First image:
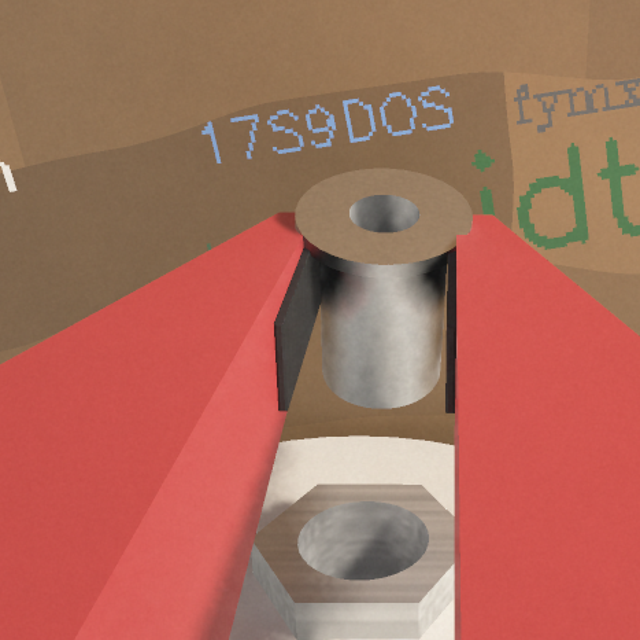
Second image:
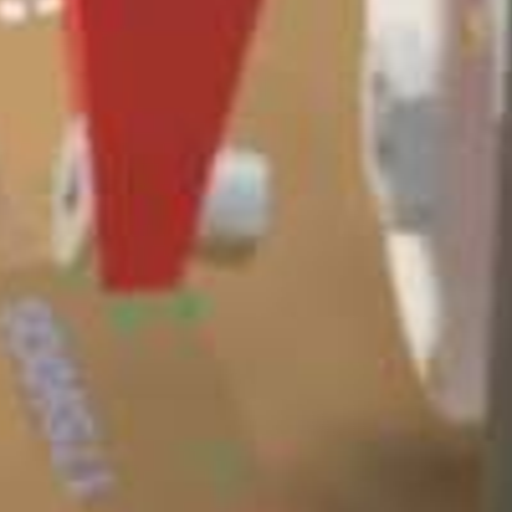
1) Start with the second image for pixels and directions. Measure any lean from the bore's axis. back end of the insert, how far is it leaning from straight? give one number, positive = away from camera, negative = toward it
-9°

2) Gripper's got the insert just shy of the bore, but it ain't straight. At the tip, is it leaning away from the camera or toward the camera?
Away

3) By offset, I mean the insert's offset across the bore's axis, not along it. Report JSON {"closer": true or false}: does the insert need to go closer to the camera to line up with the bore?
{"closer": true}

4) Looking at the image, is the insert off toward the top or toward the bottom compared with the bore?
It's off toward the bottom of the image.

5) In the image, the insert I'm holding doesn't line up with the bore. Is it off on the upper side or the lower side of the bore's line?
lower

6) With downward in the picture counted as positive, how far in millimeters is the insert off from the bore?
+9.8 mm

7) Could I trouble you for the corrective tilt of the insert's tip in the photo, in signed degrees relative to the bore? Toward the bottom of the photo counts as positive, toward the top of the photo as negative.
-12°

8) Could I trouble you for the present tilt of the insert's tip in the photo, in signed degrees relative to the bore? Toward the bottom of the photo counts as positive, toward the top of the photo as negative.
+12°

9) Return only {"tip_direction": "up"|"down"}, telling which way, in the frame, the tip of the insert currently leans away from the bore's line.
{"tip_direction": "down"}
